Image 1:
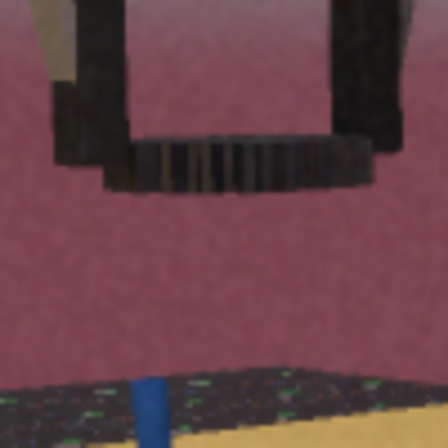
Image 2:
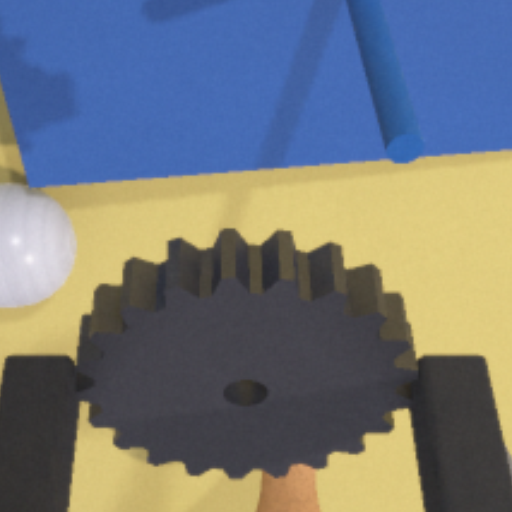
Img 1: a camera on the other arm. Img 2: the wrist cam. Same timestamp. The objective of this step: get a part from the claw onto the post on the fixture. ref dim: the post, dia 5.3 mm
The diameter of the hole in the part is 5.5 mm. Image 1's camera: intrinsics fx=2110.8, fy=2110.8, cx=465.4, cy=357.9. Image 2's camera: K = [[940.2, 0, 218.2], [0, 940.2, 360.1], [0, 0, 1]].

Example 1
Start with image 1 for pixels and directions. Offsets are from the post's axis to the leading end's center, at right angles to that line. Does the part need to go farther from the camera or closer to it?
Closer to the camera, by 20 mm.

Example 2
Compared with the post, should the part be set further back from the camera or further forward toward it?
Further forward

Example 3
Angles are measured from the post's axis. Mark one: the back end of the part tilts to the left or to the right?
right

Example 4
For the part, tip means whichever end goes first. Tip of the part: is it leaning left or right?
Left.

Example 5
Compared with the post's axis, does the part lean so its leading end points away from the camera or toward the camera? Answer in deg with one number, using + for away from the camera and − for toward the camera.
-2

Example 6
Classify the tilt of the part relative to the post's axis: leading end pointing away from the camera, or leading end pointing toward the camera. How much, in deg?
Toward, 2°

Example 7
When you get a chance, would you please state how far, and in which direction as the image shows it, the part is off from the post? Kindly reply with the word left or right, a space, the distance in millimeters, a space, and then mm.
right 16 mm
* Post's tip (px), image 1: [148, 382]
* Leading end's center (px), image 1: [239, 186]
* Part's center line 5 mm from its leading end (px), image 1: [238, 154]
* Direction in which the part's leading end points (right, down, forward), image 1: [0.01, 0.99, 0.14]
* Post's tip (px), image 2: [405, 149]
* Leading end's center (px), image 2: [244, 346]
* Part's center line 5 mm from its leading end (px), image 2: [245, 377]
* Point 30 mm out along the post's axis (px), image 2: [452, 314]
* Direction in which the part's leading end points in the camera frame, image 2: [0.00, -0.79, 0.61]
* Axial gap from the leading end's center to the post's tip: 26 mm
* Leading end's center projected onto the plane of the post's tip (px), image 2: [230, 206]
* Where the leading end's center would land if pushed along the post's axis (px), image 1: [252, 350]
